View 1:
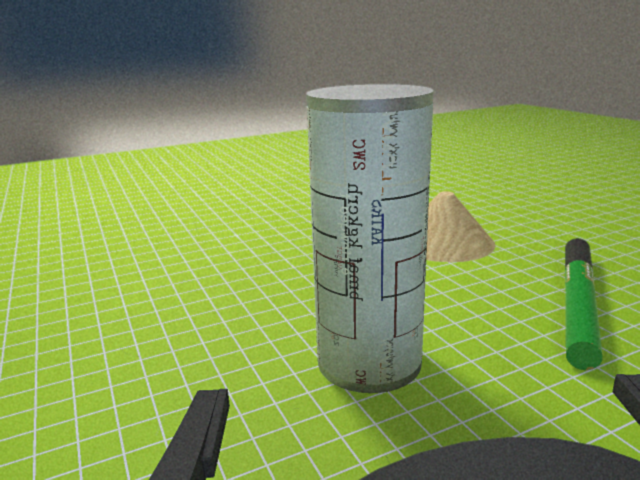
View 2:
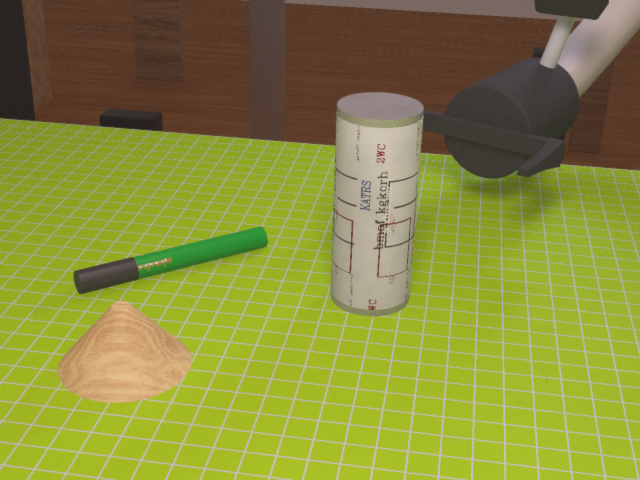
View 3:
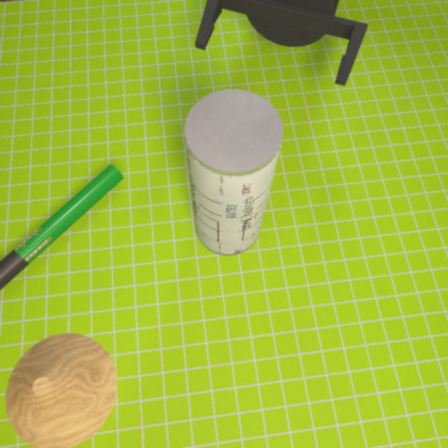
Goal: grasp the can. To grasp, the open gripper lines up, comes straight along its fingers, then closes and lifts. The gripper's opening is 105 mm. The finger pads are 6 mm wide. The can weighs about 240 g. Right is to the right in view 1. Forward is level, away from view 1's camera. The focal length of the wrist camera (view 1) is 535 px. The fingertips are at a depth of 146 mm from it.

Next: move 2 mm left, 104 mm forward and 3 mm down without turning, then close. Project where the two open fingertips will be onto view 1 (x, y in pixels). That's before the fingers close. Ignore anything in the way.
(260, 256) and (491, 247)

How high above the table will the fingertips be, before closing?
64 mm

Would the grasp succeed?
Yes.

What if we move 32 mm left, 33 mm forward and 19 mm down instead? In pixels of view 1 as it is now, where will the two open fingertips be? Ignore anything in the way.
(156, 382) and (461, 371)

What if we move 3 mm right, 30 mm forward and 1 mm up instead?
(253, 334) and (577, 322)

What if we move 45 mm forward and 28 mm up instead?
(242, 242) and (558, 230)
